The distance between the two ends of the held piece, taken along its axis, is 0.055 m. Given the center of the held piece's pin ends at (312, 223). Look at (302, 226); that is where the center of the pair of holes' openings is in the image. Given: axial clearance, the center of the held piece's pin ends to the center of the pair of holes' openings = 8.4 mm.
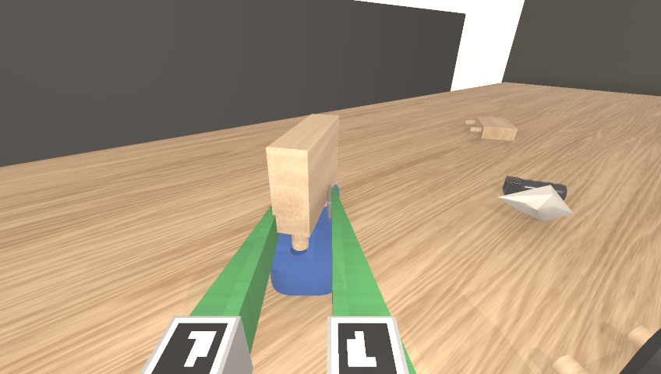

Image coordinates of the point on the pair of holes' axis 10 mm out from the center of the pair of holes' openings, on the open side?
(301, 213)

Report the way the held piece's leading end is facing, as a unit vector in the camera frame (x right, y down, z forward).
[-0.01, 0.89, 0.46]

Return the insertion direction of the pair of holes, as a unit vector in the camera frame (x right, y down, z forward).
[0.00, 0.88, 0.47]

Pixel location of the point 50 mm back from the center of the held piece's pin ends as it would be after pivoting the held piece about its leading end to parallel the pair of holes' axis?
(308, 138)

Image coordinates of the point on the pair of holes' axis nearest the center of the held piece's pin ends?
(301, 215)

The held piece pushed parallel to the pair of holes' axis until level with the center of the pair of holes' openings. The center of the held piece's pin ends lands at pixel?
(312, 234)

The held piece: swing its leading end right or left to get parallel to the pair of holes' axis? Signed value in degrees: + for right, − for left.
1

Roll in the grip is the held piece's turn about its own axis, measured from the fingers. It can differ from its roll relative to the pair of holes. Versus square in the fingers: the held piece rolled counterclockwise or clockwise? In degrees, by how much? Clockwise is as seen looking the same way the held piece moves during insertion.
clockwise, 13°

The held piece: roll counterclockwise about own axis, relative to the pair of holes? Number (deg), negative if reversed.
-13

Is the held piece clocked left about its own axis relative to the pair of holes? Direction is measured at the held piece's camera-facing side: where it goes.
yes

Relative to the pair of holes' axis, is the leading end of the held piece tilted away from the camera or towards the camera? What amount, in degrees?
towards, 1°

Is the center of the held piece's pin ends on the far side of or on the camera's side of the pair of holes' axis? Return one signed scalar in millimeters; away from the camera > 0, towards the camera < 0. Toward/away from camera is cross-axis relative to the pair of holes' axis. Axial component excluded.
-8.7

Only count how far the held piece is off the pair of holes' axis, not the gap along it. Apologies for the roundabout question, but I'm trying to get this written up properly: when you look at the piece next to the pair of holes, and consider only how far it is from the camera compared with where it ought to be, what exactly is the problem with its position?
It's too close to the camera
